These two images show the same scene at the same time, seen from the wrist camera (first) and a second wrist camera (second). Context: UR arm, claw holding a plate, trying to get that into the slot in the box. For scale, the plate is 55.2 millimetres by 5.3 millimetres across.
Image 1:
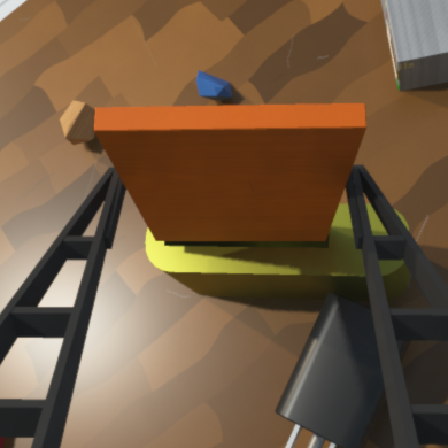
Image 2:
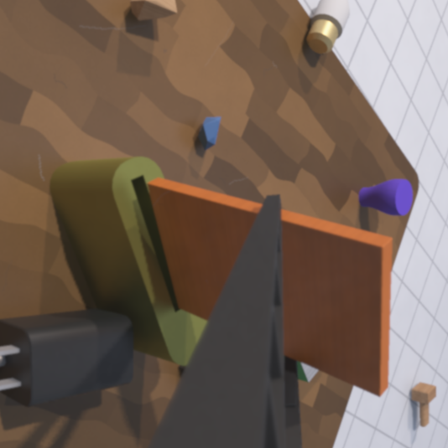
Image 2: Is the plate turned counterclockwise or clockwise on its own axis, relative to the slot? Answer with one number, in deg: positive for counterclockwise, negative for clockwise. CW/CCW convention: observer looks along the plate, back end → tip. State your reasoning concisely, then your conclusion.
Across its tip, its midline runs from (152, 180) to (183, 304)
Matched to the slot, that would run from (155, 178) to (180, 306)
So it's rolled about 3° counterclockwise
Answer: 3

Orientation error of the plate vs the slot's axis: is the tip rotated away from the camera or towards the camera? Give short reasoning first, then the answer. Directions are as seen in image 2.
Tip at (168, 247)
50 mm back along its center line: (270, 283)
If it were straight, that would be at (265, 257)
The difference has a component of 9.3 px away from the camera
At about 2.0 px/mm, that's 9.3 / 2.0 = 4.6 mm
Its back end leans asin(4.6 / 50) = 5° that way, so its tip points towards the camera
Answer: Towards

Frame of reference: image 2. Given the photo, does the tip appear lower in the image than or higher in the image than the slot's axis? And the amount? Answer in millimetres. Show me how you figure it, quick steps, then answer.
Tip at (168, 247), slot at (160, 247)
Gap along the axis ≈ 5.4 mm
Pushed straight in, it lands at (160, 246)
Its miss has a component of 0.7 px up in the image
Scale that way ≈ 2.57 px/mm
Offset = 0.7 / 2.57 = 0.3 mm
Answer: Higher, 0.3 mm

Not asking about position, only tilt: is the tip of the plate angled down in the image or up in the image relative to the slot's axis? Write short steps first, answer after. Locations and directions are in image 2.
Tip at (168, 247)
50 mm back along its center line: (270, 283)
If it were straight, that would be at (265, 257)
The difference has a component of 25.4 px down in the image
At about 3.04 px/mm, that's 25.4 / 3.04 = 8.4 mm
Its back end leans asin(8.4 / 50) = 10° that way, so its tip points up in the image
Answer: Up
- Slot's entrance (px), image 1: (244, 238)
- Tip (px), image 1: (240, 233)
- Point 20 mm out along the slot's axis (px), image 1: (230, 221)
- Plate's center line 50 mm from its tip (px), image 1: (235, 184)
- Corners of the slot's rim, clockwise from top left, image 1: (165, 228), (329, 229), (328, 247), (163, 246)
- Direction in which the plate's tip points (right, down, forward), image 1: [0.07, 0.29, 0.95]
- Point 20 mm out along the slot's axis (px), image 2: (193, 250)
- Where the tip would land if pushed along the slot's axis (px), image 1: (243, 237)
